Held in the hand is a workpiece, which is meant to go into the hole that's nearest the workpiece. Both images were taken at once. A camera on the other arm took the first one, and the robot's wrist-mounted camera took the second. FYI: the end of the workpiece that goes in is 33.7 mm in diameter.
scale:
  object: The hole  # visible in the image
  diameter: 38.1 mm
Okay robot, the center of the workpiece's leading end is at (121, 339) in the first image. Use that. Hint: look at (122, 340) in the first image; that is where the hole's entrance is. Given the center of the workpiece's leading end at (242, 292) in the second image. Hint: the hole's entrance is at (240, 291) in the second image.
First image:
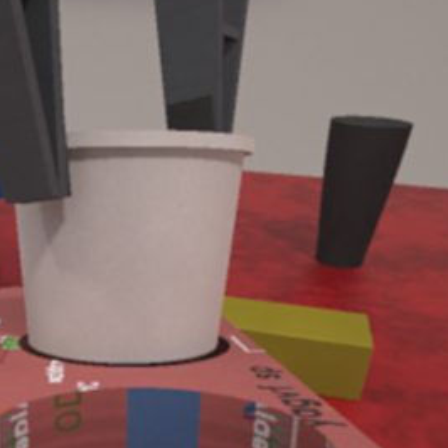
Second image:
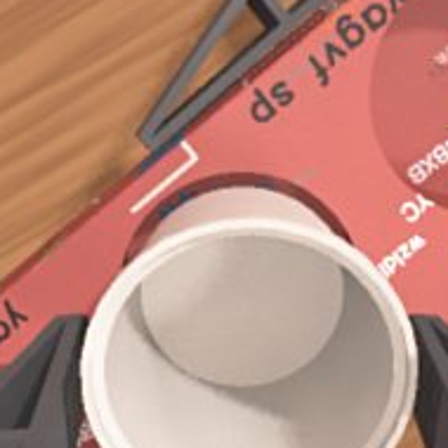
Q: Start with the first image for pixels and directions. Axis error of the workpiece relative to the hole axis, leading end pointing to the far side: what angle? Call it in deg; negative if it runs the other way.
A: 0
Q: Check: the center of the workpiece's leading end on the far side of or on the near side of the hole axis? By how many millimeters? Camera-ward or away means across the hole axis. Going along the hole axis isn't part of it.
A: 0.1 mm to the near side
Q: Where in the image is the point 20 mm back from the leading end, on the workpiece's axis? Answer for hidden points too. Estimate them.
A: (124, 225)
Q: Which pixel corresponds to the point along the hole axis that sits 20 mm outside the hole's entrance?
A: (125, 226)
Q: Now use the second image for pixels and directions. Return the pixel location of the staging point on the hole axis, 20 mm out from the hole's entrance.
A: (244, 340)
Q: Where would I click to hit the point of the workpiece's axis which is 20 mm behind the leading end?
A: (246, 341)
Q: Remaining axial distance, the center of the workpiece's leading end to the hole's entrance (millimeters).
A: 0.2 mm
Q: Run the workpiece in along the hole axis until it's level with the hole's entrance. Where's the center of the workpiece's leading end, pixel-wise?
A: (242, 292)
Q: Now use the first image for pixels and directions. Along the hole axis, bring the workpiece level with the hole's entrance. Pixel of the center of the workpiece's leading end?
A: (121, 341)
